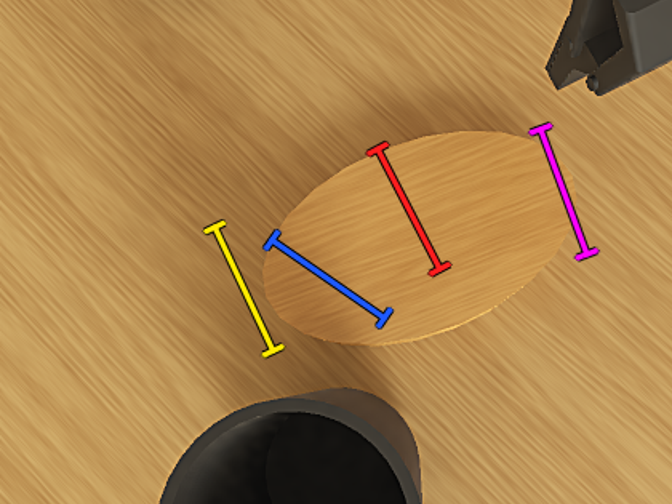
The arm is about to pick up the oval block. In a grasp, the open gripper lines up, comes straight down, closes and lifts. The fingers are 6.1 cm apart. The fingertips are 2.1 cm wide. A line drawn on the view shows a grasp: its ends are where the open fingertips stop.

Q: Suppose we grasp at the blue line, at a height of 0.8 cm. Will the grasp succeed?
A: No
